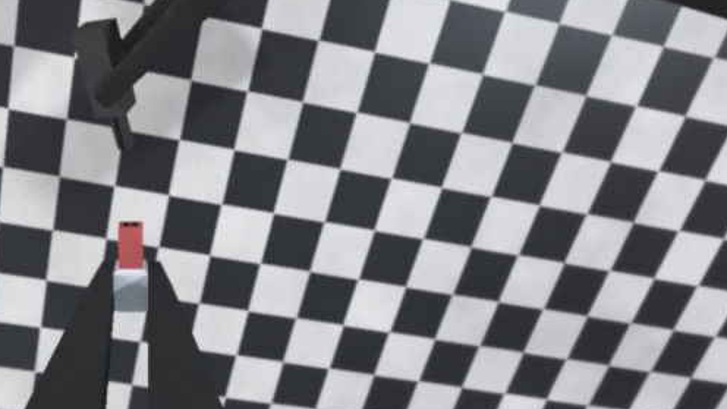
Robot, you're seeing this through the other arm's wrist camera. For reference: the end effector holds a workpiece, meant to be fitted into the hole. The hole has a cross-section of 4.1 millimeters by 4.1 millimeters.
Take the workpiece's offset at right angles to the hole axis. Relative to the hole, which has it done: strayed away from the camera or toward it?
away

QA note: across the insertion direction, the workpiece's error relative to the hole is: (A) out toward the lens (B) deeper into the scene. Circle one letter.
B

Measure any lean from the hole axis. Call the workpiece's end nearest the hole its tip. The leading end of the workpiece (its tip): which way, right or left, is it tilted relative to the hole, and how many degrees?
Right, 13.2°

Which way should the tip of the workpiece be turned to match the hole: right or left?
Left

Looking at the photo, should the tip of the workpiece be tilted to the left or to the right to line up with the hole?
To the left.

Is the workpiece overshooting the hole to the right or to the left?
left

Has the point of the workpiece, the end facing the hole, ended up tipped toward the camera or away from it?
Away from it
